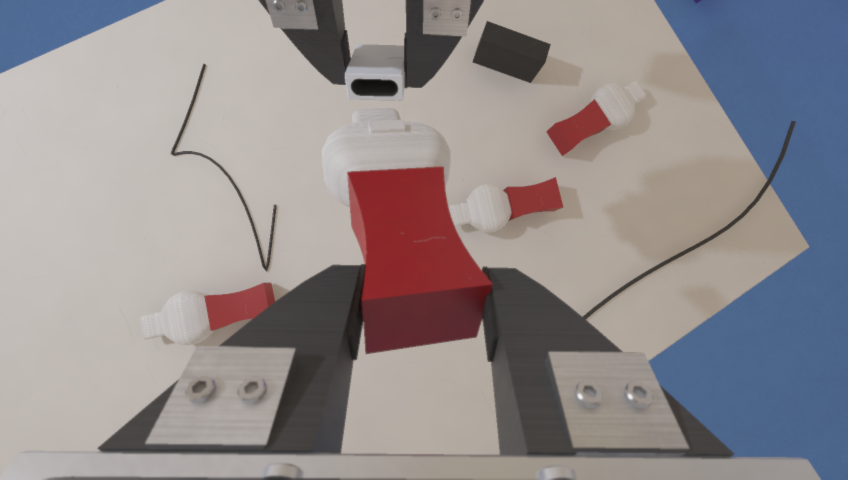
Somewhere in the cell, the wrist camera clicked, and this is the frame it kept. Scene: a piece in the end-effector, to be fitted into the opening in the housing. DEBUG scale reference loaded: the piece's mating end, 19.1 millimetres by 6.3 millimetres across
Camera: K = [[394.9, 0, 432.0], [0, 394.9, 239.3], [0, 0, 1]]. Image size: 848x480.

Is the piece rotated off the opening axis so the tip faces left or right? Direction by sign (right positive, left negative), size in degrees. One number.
-12

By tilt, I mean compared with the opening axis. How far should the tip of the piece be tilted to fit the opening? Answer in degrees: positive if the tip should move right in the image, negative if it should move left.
+12°

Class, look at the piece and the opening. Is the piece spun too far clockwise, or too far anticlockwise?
clockwise

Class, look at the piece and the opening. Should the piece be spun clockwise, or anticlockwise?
anticlockwise

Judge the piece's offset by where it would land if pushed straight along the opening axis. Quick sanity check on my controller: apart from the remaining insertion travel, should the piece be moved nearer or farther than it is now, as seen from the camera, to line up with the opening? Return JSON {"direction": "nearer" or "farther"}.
{"direction": "nearer"}

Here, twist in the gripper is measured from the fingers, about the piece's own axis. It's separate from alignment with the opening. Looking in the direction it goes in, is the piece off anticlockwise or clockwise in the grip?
clockwise

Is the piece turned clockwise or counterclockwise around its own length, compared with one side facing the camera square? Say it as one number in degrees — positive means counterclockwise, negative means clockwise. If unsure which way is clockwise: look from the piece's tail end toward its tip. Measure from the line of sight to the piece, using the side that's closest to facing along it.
-12

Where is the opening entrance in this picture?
[374, 87]

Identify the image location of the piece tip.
[375, 115]

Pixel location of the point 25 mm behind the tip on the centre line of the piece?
[383, 148]

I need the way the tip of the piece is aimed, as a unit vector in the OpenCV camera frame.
[-0.22, -0.69, 0.69]

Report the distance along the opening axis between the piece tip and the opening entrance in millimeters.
16.8 mm

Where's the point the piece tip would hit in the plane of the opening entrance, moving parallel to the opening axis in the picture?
[379, 96]

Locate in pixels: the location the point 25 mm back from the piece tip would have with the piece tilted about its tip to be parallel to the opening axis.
[368, 148]
